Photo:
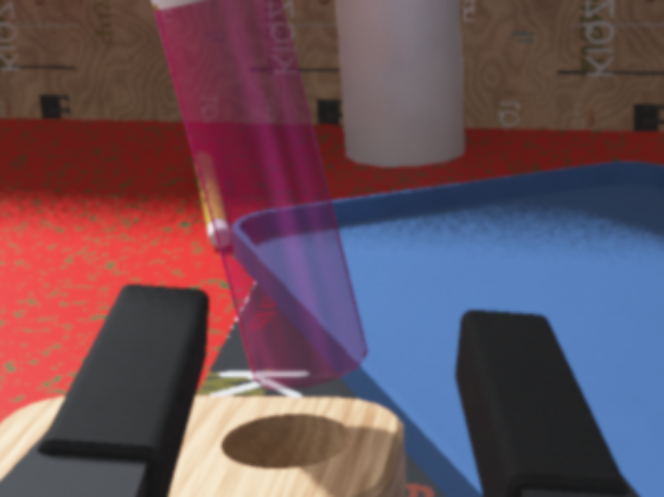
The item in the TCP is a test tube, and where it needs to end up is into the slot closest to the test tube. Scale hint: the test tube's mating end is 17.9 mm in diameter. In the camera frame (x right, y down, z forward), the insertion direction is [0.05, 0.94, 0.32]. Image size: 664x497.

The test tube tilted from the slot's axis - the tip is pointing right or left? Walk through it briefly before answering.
Tip at [312, 369]
50 mm back along its center line: [229, 46]
If it were straight, that would be at [290, 40]
The difference has a component of 61.9 px left
At about 7.06 px/mm, that's 61.9 / 7.06 = 8.8 mm
Its top leans asin(8.8 / 50) = 10° that way, so its tip points right
Final answer: Right

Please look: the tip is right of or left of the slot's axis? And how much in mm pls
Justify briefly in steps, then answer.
Tip at [312, 369], slot at [286, 440]
Gap along the axis ≈ 9.5 mm
Pushed straight in, it lands at [315, 426]
Its miss has a component of 30.7 px right
Scale that way ≈ 6.57 px/mm
Offset = 30.7 / 6.57 = 4.7 mm
Final answer: Right, 4.7 mm

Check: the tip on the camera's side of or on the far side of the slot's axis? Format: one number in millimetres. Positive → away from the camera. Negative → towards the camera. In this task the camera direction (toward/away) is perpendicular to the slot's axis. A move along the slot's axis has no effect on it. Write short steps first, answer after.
Tip at [312, 369], slot at [286, 440]
Gap along the axis ≈ 9.5 mm
Pushed straight in, it lands at [315, 426]
Its miss has a component of 11.4 px away from the camera
Scale that way ≈ 2.74 px/mm
Offset = 11.4 / 2.74 = 4.2 mm
Final answer: 4.2

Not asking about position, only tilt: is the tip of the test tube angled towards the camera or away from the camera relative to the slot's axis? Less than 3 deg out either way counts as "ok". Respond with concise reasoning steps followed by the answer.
If it were straight, the test tube would be seen about 68° from end-on
It's seen about 73° from end-on
Its top leans 73 - 68 = 5° away from the camera, so its tip points towards the camera
Final answer: Towards
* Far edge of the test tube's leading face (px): [311, 354]
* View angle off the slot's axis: 65 deg
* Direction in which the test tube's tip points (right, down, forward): [0.23, 0.94, 0.25]
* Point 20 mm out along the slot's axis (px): [276, 315]
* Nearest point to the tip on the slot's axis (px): [281, 382]
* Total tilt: 11 deg
